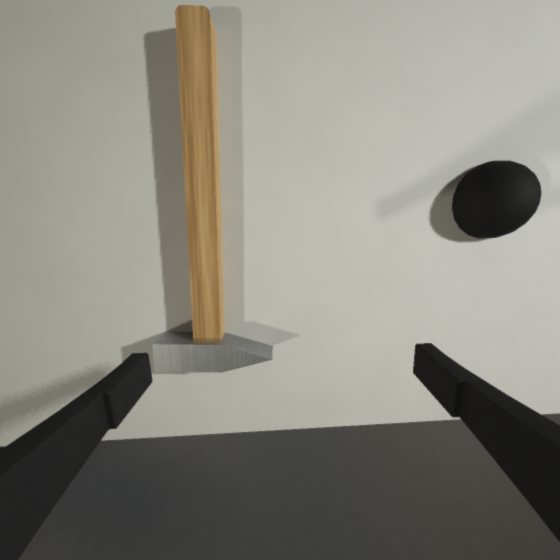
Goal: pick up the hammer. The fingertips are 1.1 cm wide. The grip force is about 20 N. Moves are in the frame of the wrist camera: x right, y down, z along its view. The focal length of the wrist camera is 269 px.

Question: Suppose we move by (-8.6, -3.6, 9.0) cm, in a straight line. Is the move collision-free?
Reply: Yes.

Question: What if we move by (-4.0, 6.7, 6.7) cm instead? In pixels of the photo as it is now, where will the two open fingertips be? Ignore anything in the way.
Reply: (139, 435) and (302, 430)

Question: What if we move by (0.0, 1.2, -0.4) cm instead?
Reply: (146, 399) and (418, 390)

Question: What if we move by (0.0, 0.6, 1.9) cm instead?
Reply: (169, 366) and (394, 358)

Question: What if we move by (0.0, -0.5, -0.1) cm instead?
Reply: (150, 355) and (414, 346)
